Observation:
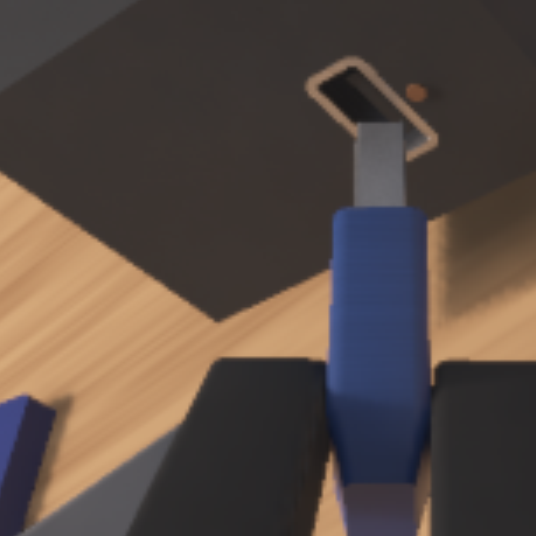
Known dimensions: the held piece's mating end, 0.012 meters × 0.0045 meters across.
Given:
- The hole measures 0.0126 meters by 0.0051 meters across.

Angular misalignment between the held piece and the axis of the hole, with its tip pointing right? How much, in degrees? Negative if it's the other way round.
-2
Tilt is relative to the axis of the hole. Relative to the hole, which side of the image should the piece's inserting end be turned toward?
Right
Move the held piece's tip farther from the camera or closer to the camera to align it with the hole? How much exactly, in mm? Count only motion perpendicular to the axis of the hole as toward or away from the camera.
1 mm farther
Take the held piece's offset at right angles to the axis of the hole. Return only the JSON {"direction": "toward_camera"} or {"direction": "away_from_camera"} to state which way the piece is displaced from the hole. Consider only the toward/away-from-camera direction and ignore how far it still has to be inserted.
{"direction": "toward_camera"}
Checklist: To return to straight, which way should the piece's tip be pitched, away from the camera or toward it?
The tip should be pitched 2° toward the camera.
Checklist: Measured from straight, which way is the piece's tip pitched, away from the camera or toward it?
The tip is pitched 2° away from the camera.
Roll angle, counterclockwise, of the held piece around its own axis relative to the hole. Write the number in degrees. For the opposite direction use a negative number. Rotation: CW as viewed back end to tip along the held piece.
-37
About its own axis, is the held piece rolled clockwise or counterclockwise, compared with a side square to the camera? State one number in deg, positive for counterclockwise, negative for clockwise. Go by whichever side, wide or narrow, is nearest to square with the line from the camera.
2
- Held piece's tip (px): [382, 166]
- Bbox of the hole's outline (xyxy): [313, 63, 431, 160]
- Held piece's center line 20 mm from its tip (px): [381, 328]
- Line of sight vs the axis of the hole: 43 deg
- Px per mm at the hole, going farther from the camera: 7.3
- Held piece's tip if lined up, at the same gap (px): [370, 171]
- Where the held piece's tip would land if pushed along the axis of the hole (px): [385, 109]
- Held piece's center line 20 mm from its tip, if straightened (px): [374, 332]
